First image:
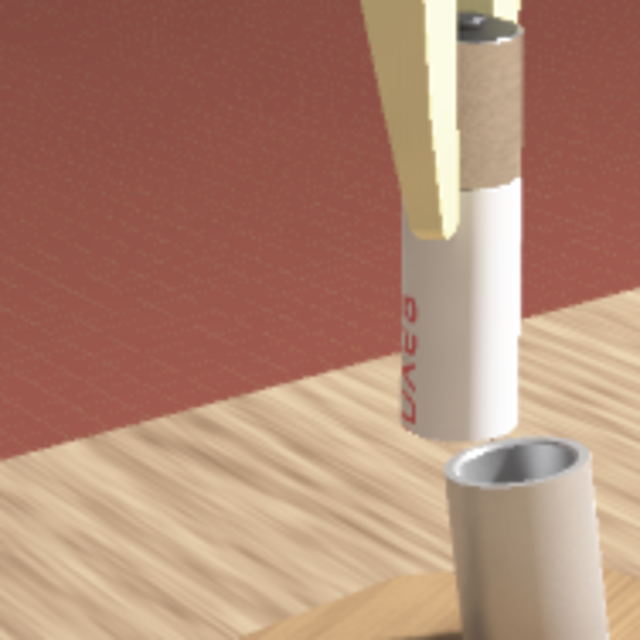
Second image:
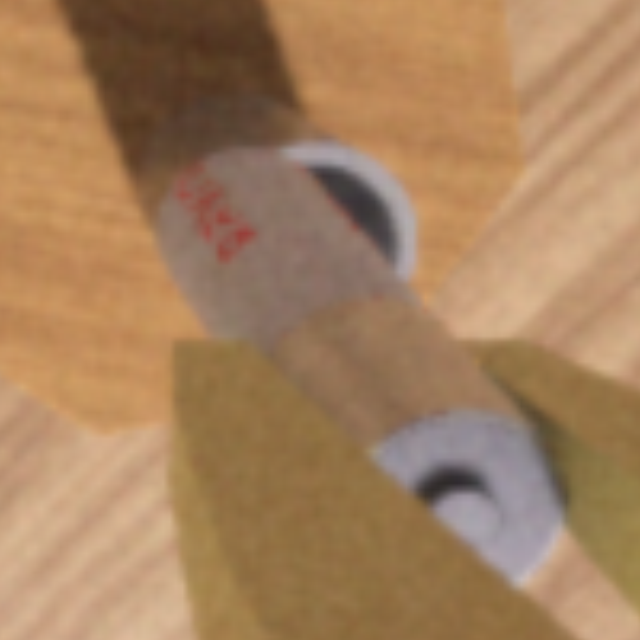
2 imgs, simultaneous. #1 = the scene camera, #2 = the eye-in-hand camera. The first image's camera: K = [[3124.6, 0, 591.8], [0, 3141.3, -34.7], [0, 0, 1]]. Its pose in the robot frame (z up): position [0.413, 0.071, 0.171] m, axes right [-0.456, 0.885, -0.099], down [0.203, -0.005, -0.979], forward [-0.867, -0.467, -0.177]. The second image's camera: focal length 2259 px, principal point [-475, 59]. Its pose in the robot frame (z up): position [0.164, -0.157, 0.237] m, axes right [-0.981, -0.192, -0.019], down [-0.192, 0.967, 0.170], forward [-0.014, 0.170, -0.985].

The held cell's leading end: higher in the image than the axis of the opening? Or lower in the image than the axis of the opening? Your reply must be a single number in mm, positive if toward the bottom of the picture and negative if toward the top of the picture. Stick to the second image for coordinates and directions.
-3.8
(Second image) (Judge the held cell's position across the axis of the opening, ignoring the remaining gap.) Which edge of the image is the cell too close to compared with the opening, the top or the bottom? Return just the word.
top
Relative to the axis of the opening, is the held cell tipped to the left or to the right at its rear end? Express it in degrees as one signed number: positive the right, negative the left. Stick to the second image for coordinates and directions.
-1
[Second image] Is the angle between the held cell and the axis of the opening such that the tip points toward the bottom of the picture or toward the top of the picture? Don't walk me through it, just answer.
up
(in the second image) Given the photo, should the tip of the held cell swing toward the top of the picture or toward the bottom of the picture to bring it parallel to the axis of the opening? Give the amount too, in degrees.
7° down
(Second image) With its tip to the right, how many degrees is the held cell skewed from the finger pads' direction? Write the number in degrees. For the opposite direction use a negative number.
0
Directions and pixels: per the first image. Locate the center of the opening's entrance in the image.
[516, 461]
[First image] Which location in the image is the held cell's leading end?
[458, 423]
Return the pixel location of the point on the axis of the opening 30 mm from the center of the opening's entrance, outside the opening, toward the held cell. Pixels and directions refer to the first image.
[491, 229]
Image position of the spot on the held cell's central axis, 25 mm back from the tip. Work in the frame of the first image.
[461, 227]
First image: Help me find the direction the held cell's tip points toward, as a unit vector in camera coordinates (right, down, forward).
[-0.02, 0.97, 0.22]
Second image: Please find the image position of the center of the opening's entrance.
[312, 245]
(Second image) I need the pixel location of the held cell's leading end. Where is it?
[239, 225]
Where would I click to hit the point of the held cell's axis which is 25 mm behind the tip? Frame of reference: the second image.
[332, 349]
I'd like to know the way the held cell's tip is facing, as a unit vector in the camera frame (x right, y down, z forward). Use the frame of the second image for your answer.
[0.03, -0.30, 0.95]
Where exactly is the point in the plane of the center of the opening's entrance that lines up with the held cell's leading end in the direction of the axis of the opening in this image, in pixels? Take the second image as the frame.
[213, 203]
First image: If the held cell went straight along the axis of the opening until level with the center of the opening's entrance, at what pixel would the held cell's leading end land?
[465, 486]
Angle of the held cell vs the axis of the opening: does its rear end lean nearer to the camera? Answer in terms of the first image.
yes
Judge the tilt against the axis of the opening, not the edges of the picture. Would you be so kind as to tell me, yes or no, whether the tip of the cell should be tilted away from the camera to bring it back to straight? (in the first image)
No
